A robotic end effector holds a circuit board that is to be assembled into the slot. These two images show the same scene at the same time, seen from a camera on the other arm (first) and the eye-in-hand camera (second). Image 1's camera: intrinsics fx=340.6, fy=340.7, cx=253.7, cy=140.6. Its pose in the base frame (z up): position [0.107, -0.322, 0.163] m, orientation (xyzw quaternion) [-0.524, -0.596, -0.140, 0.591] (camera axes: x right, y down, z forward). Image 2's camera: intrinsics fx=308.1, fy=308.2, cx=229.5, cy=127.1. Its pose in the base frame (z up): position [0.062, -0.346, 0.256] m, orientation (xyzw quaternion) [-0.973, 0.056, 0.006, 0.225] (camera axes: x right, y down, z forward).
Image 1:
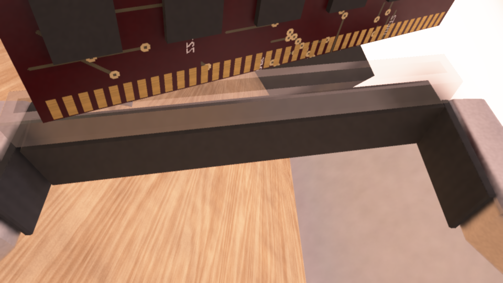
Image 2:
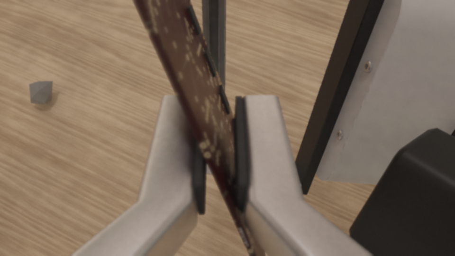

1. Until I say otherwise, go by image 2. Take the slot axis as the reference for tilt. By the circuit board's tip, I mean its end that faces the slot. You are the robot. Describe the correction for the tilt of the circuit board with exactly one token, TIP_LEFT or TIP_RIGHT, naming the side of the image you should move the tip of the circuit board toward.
TIP_LEFT
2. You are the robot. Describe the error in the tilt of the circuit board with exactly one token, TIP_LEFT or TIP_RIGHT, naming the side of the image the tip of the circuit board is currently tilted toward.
TIP_RIGHT
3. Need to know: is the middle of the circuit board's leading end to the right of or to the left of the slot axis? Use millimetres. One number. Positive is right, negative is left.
0.8
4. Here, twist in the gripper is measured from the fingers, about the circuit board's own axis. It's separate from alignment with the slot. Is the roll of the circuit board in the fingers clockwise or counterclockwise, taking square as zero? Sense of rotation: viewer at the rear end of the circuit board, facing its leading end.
Counterclockwise
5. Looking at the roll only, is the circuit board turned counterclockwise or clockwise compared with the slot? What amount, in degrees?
Counterclockwise, 20°
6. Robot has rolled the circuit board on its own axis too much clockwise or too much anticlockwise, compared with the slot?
anticlockwise
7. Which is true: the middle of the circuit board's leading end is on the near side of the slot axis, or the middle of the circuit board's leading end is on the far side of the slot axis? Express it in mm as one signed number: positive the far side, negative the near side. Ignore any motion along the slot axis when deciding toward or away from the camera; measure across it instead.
-8.8
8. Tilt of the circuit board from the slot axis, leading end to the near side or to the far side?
Far side
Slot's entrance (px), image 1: [243, 84]
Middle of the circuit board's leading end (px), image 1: [290, 60]
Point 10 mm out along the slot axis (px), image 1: [243, 44]
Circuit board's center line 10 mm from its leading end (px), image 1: [303, 11]
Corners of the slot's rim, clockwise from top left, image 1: [18, 98], [439, 60], [447, 72], [13, 113]
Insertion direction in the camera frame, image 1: [-0.02, 0.58, 0.81]
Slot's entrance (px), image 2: [214, 87]
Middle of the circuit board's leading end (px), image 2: [215, 73]
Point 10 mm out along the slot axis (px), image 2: [215, 98]
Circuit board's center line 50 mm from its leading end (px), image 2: [212, 135]
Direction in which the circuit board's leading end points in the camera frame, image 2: [-0.03, -0.45, 0.89]
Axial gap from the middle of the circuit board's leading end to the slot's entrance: 5.6 mm
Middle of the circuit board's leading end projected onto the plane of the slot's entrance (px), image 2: [215, 67]
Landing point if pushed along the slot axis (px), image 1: [287, 81]
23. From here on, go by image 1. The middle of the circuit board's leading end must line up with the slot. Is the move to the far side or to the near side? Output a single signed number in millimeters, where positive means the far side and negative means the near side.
-1.7
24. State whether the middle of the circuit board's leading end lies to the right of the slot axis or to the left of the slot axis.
Right
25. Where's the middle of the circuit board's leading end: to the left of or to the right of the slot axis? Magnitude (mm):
Right, 8.7 mm
